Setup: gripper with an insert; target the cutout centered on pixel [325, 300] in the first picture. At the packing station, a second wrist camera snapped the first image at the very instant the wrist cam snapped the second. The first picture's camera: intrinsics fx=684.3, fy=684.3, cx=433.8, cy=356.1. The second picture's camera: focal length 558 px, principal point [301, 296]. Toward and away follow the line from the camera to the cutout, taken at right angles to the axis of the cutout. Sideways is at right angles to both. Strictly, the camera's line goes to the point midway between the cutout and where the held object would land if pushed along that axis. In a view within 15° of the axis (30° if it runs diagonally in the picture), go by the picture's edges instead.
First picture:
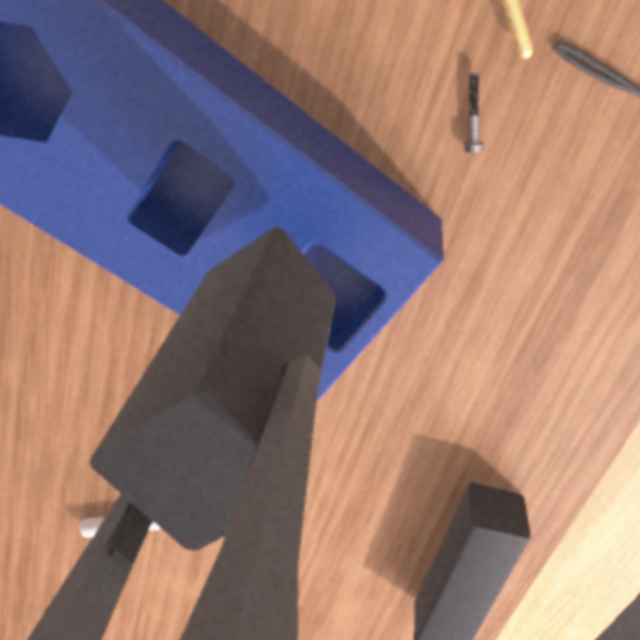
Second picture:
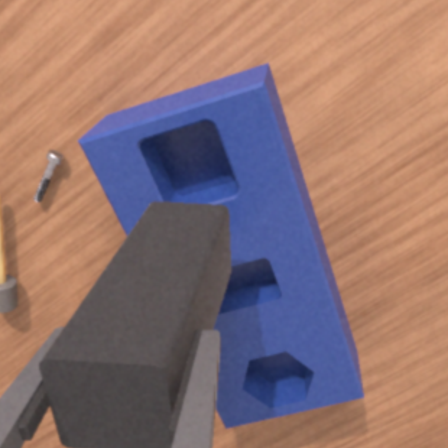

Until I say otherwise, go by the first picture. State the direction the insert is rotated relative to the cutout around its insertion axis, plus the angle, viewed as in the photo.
clockwise, 19°

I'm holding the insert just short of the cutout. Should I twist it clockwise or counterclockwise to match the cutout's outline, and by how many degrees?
Counterclockwise, 19 degrees.

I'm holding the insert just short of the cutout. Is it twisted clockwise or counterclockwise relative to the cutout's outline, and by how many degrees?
Clockwise, 19 degrees.

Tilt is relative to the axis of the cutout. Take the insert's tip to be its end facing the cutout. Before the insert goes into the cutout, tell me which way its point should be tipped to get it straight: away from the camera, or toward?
Toward

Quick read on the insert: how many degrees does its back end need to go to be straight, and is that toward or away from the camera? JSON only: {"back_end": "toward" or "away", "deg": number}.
{"back_end": "away", "deg": 3}

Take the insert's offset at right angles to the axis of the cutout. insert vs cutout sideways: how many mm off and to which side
18 mm, left

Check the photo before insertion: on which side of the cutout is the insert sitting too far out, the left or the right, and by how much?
The left, 18 mm

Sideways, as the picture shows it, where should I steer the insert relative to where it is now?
Further right

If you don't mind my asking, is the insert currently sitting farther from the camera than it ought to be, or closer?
closer
